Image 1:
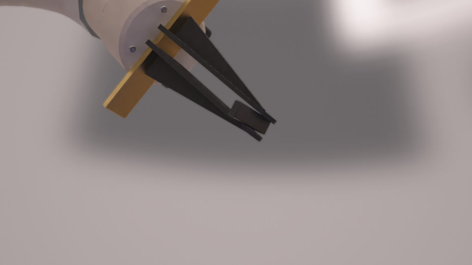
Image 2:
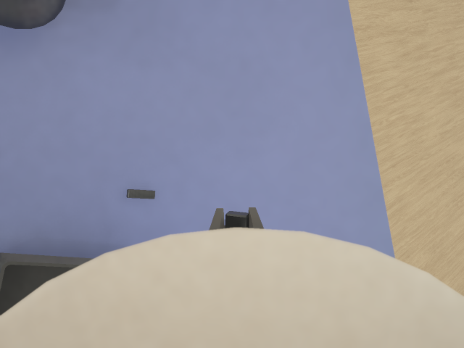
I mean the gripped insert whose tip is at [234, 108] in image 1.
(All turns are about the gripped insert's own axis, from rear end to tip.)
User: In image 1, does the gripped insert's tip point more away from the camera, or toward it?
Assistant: Toward
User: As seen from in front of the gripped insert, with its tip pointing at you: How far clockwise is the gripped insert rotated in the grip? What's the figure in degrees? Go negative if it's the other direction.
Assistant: -13.4
